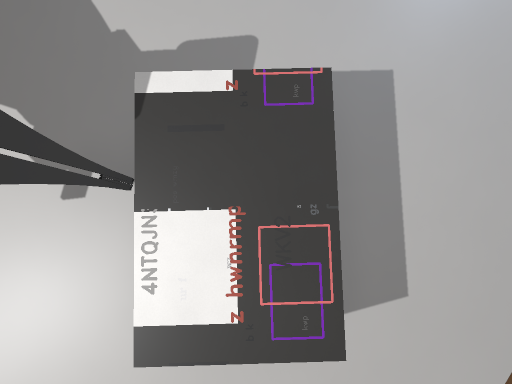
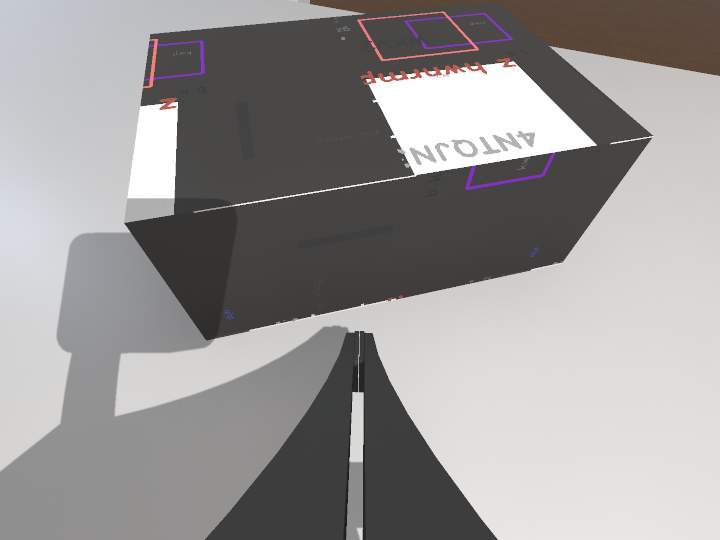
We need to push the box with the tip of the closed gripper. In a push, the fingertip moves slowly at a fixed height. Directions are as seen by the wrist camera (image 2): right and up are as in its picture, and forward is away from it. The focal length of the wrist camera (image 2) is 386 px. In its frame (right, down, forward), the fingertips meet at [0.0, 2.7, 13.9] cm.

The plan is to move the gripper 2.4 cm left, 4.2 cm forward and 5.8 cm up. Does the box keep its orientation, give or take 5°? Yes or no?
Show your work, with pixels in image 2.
The push goes from [359, 344] to [307, 203].
In image 2, it goes mostly up.
The center of mass is at [365, 154]. Projected to the push's height, it's at [364, 190].
The push's line passes left of the center of mass.
Pushing up, left of the center of mass, turns it clockwise.
Answer: No

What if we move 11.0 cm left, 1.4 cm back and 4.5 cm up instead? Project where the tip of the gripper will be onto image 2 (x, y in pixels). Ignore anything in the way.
[22, 214]

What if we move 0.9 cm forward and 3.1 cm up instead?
[359, 259]

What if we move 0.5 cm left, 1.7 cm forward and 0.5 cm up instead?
[348, 324]
